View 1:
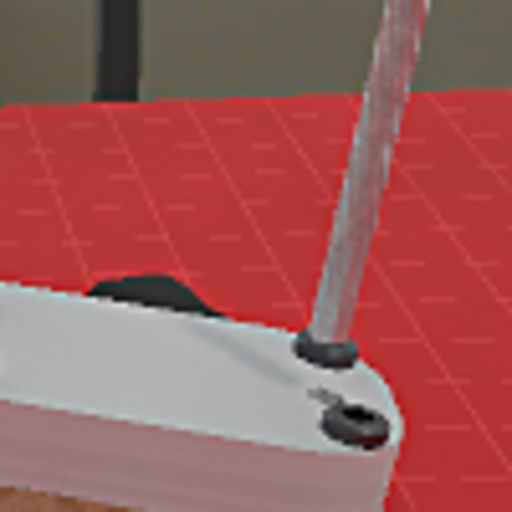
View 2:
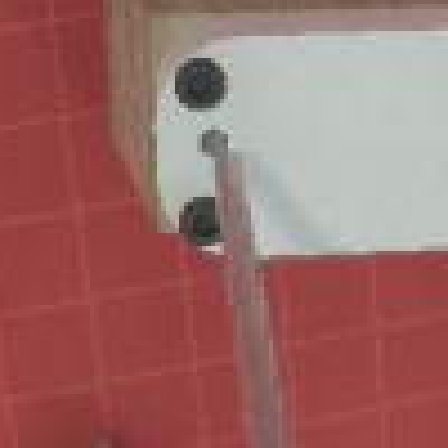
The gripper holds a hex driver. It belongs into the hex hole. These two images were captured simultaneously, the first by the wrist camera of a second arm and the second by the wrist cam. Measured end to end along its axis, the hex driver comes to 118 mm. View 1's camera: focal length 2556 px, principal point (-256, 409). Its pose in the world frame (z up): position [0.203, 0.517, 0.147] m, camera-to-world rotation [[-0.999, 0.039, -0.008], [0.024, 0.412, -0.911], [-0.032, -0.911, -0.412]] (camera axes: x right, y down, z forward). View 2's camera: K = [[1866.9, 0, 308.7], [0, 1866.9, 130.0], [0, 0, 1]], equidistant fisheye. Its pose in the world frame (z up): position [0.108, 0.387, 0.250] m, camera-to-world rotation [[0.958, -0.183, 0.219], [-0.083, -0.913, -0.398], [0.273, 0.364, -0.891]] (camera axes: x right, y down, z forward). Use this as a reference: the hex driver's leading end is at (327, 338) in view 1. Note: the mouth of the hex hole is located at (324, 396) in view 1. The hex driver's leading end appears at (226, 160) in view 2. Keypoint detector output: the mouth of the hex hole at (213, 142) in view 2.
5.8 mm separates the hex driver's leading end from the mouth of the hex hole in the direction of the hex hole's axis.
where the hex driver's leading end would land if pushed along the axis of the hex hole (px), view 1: (311, 394)

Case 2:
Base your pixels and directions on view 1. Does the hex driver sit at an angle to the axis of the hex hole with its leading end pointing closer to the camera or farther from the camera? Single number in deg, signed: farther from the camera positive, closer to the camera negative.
-3.0
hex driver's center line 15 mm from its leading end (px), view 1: (363, 186)
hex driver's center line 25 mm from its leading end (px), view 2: (241, 265)

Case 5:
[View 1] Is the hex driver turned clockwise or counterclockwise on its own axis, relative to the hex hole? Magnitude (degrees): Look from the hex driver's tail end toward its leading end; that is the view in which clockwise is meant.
Hard to tell from this view: somewhere between 14.0 degrees clockwise and 23.0 degrees counterclockwise. I'd look again from closer, or from another side.
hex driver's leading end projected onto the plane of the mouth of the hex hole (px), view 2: (224, 142)
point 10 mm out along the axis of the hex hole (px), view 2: (217, 176)
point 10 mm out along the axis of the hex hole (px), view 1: (351, 299)
